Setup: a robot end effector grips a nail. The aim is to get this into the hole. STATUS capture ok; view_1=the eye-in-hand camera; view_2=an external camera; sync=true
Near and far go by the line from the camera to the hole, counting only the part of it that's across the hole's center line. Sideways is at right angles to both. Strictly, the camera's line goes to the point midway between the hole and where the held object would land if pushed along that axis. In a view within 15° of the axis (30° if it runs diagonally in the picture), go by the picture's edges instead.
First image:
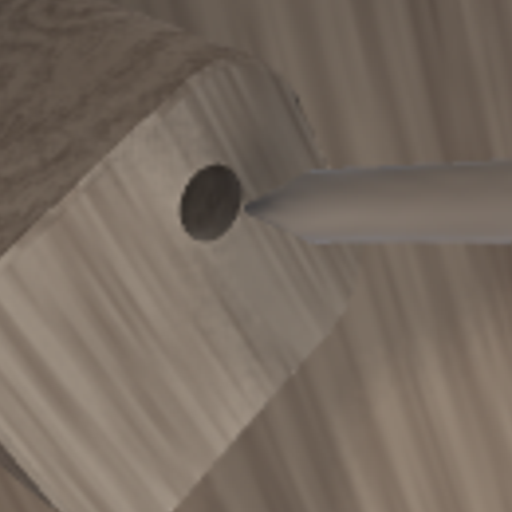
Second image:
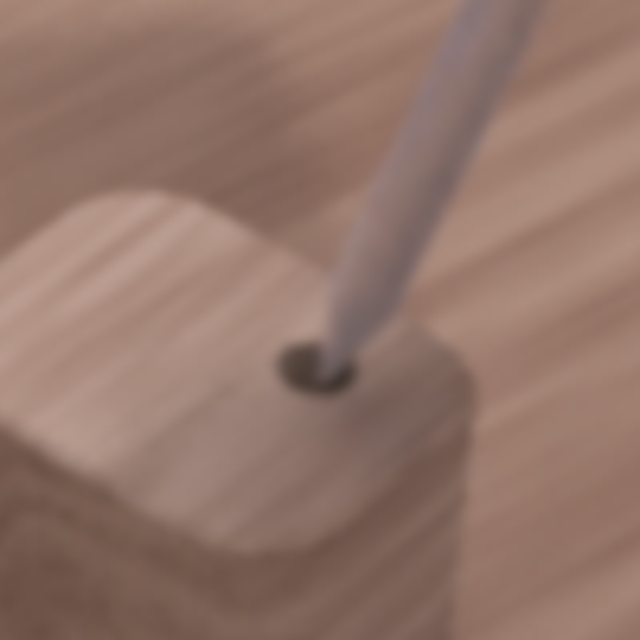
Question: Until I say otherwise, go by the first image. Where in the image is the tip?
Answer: [247, 208]
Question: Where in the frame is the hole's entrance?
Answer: [211, 203]
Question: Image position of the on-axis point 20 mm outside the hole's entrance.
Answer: [370, 280]
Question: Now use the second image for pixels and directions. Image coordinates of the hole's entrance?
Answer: [316, 368]
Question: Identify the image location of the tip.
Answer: [322, 379]
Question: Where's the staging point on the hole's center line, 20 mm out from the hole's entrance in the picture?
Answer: [333, 161]
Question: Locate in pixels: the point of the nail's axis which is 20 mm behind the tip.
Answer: [421, 178]
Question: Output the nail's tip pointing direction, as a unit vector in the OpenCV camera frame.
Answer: [-0.38, 0.68, 0.63]
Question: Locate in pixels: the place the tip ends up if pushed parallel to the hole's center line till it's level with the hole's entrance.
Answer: [321, 393]
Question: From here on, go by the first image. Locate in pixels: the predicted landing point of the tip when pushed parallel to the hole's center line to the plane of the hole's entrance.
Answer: [237, 203]
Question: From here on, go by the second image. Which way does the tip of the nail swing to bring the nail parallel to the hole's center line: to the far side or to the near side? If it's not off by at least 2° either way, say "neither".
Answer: Far side
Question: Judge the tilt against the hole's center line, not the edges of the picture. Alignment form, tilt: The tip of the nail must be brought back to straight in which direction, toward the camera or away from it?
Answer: The tip must be brought back 3° away from the camera.
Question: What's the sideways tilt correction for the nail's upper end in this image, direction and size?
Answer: Left, 17°
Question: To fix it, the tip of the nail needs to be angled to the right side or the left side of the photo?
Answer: It needs to be angled to the right side.
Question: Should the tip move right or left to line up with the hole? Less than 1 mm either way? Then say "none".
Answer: none
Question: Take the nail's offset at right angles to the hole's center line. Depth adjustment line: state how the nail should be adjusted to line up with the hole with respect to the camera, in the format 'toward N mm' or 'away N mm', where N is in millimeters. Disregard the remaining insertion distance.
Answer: away 3 mm
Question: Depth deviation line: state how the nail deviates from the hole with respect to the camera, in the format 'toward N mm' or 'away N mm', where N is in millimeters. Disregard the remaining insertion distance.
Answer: toward 3 mm
